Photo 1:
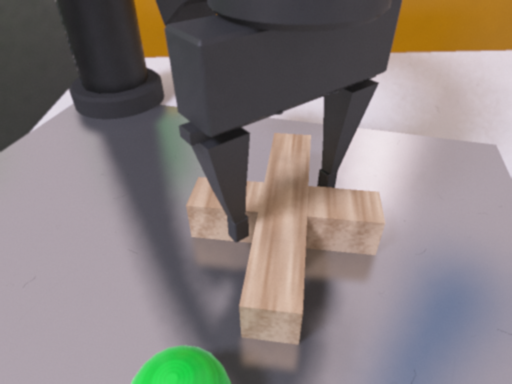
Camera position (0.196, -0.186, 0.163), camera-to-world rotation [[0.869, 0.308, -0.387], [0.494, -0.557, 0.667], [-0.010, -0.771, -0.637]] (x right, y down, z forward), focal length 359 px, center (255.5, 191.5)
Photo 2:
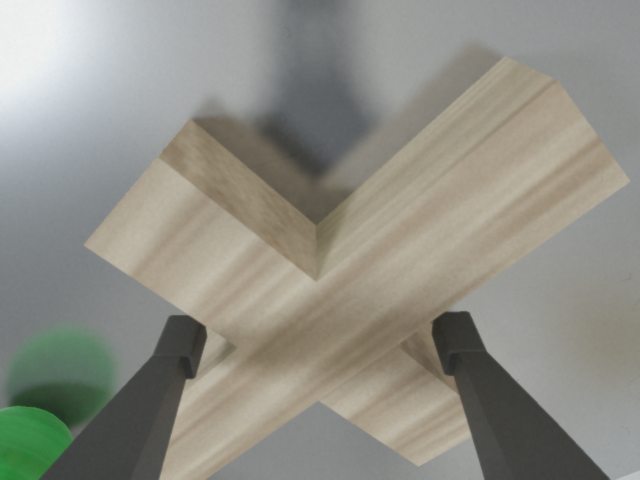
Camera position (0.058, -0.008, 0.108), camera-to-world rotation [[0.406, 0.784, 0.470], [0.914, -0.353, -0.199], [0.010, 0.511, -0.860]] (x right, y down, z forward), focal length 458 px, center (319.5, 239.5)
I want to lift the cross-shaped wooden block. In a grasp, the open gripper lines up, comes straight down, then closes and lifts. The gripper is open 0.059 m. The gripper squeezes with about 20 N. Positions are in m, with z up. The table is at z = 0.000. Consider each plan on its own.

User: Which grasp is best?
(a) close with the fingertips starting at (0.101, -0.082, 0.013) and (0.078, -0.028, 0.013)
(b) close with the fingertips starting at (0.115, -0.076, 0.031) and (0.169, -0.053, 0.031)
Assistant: (a)

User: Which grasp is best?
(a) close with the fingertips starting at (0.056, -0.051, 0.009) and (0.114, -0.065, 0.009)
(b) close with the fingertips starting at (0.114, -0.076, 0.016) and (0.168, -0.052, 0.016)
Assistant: (b)

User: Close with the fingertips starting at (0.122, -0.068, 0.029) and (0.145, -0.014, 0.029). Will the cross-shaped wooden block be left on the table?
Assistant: Yes.

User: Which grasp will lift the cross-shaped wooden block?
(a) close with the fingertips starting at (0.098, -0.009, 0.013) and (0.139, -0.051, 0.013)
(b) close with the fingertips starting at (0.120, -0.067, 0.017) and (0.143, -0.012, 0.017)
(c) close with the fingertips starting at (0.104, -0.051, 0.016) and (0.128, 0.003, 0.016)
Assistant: (b)

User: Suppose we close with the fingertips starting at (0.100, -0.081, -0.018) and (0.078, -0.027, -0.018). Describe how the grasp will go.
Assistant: A finger hits the table on the way in.
